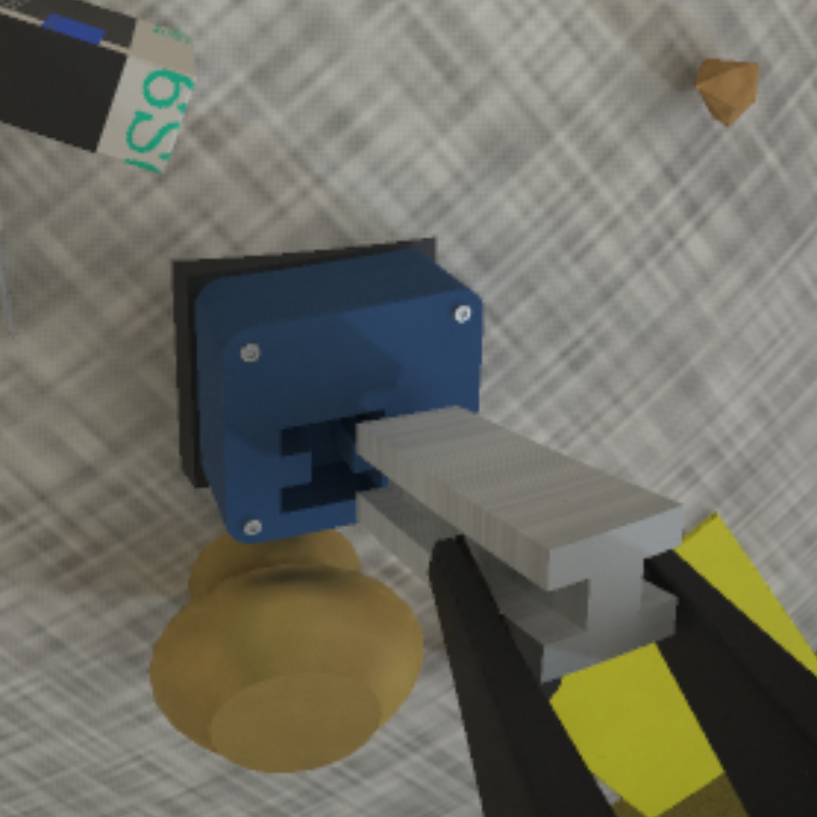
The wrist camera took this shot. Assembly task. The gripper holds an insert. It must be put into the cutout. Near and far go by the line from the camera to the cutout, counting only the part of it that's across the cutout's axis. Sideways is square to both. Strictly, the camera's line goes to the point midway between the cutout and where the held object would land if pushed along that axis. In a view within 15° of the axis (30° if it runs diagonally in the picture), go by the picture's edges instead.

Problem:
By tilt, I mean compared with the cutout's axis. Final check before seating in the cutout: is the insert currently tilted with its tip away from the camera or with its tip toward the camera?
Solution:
It is tilted with its tip 13° away from the camera.
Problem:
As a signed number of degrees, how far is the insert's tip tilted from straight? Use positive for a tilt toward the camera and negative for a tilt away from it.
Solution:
-13°
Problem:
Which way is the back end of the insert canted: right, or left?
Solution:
It's canted right.
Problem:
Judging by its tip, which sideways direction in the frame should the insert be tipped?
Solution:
Right
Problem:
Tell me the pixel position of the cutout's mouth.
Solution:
[332, 462]
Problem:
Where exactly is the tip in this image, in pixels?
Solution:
[408, 463]
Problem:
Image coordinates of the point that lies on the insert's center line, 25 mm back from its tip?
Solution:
[459, 498]
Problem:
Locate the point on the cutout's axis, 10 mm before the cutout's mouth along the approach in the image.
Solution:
[348, 486]
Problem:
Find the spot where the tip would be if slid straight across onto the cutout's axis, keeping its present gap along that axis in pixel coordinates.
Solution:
[349, 487]
